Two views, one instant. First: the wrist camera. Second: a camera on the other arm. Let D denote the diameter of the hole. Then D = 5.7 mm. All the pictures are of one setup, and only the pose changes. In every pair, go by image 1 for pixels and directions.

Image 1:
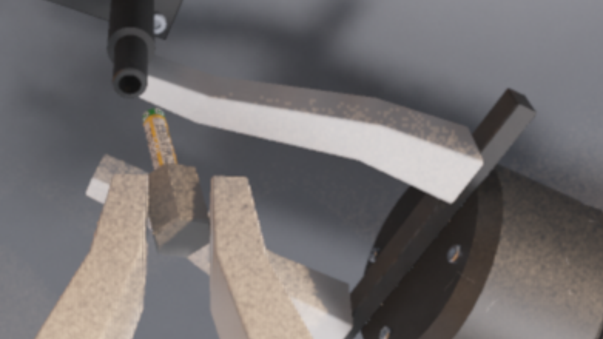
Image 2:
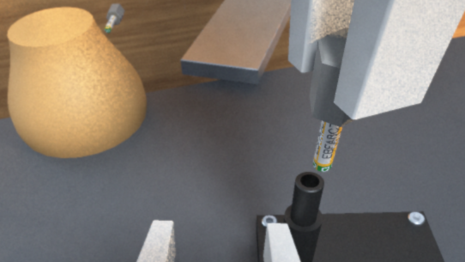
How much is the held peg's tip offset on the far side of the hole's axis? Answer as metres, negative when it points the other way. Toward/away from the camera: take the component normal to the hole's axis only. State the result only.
0.001
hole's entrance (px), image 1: (129, 84)

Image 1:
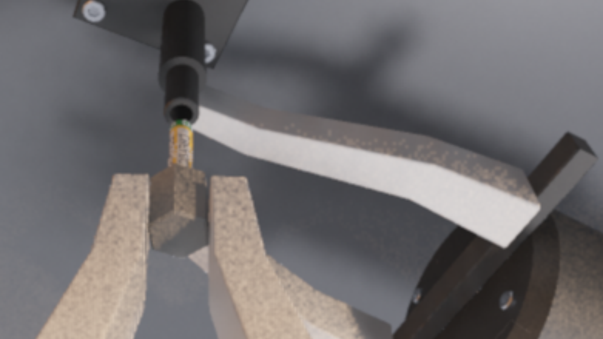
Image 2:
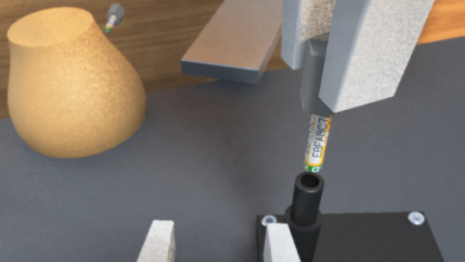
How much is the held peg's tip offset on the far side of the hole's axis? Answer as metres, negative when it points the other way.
0.000
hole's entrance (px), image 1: (181, 114)

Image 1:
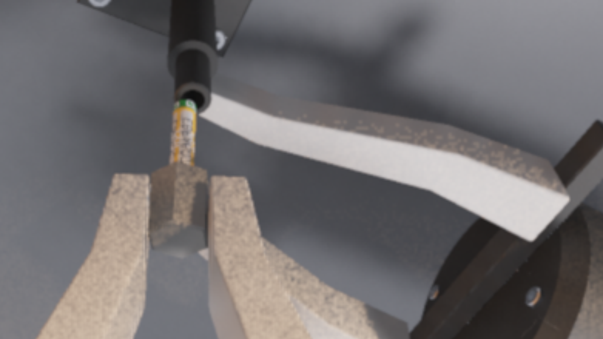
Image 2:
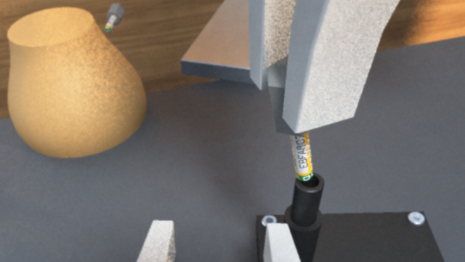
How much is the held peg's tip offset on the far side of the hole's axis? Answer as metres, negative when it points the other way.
0.001
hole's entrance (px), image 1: (192, 100)
